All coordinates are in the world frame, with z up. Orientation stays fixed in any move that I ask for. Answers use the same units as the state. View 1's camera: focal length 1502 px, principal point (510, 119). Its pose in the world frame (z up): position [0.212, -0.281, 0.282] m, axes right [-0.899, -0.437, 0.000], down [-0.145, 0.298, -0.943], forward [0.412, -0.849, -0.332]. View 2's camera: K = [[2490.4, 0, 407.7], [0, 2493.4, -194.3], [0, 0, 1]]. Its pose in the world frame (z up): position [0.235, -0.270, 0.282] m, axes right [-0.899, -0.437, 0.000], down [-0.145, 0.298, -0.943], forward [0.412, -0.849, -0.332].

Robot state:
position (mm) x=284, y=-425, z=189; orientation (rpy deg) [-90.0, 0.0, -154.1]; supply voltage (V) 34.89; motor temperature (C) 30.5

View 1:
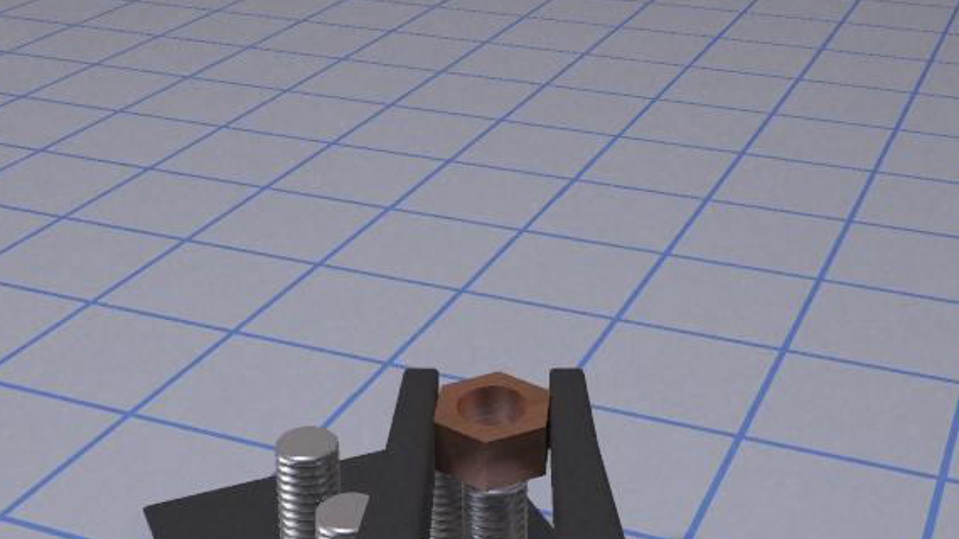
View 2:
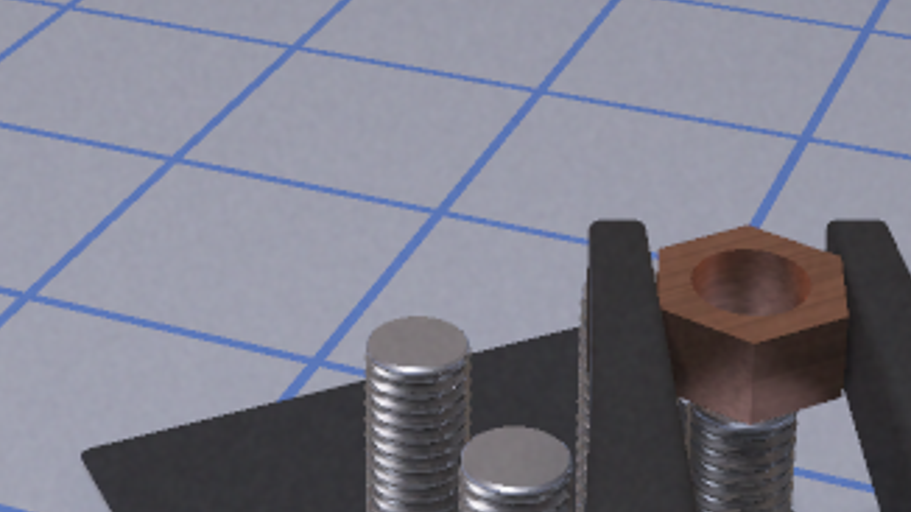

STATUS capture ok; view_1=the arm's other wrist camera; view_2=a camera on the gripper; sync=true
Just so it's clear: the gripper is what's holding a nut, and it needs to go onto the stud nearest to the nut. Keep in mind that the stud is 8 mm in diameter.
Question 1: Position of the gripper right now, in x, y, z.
x=284, y=-425, z=189
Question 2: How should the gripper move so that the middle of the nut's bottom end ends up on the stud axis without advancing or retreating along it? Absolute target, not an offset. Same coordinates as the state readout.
x=285, y=-427, z=189
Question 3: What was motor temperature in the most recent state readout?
30.5 C
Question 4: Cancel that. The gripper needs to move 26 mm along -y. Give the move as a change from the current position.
x=0, y=-26, z=0
